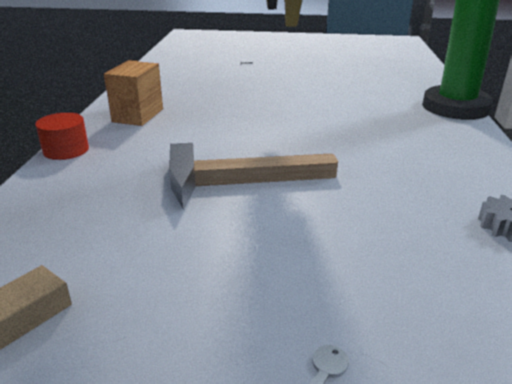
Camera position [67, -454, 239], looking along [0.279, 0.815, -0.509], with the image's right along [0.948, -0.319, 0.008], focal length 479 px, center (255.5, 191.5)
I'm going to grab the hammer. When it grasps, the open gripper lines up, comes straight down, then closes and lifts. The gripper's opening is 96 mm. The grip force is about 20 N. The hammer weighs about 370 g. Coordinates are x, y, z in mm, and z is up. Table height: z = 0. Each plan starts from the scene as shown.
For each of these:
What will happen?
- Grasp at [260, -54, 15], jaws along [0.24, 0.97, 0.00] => It swings in the fingers, since they grip too far from its center of mass.
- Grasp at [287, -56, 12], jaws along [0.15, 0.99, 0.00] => It swings in the fingers, since they grip too far from its center of mass.
